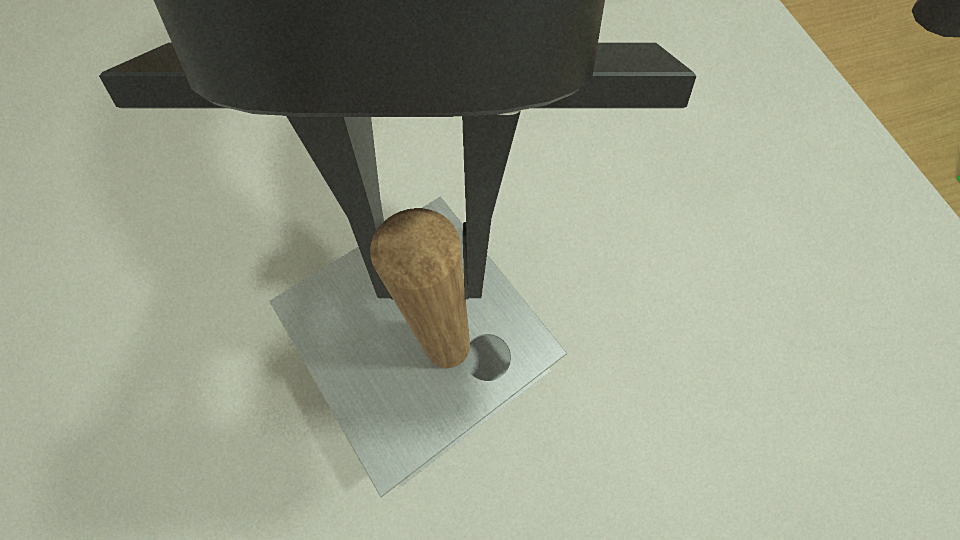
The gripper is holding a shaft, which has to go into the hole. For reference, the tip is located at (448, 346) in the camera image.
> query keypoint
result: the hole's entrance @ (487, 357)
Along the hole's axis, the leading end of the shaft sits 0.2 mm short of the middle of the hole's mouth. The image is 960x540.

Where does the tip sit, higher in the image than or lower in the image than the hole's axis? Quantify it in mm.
4 mm higher

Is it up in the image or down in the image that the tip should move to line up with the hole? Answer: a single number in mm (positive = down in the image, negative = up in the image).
4

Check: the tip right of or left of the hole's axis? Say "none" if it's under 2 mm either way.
Left
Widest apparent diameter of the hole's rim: 47 px
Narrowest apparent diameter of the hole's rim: 47 px
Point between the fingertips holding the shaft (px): (430, 292)
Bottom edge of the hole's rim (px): (487, 381)
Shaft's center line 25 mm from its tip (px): (443, 331)
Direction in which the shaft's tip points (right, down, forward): [0.00, 0.38, 0.93]
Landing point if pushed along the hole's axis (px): (448, 346)
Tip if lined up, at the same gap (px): (487, 356)
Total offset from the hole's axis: 17 mm
